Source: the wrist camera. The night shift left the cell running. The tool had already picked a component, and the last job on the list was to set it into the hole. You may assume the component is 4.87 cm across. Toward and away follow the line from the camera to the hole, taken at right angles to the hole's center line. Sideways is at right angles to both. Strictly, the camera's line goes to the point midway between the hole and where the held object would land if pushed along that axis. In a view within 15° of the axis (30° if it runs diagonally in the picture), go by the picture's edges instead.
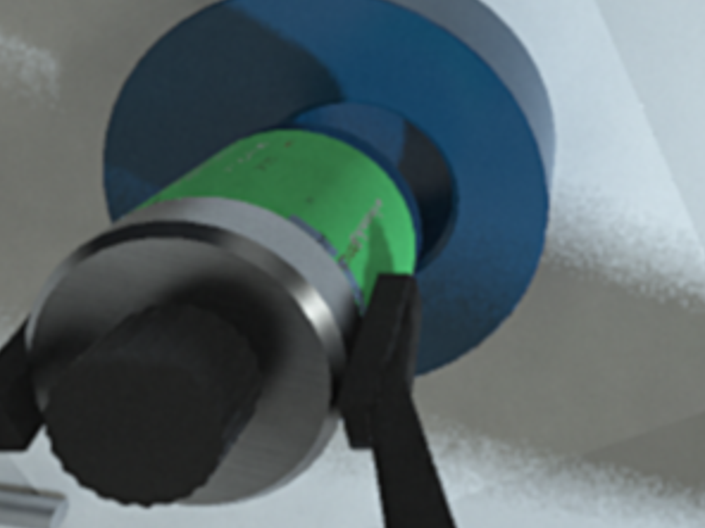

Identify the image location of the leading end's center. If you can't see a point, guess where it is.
x=312, y=226
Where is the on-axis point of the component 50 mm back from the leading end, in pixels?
x=199, y=356
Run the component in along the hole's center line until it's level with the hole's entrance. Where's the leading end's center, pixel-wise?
x=351, y=171
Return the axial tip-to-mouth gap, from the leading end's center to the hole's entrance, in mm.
29.2 mm
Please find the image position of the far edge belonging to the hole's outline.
x=307, y=266
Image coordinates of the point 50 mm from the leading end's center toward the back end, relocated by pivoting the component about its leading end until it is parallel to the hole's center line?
x=203, y=379
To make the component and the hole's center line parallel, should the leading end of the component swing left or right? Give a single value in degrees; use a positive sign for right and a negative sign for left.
-3.0
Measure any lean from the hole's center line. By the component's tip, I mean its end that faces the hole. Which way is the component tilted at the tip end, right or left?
Right
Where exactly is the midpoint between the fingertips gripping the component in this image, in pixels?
x=243, y=296
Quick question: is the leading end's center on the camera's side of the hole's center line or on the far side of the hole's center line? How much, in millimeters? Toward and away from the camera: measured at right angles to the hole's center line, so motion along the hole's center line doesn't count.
camera's side, 5.9 mm
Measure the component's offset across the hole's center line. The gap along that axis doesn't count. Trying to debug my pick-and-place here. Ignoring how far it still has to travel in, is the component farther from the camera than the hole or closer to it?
Closer
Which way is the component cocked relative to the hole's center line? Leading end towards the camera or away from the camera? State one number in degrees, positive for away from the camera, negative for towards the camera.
3.9
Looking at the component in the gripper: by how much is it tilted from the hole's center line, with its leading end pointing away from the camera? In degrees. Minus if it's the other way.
3.9
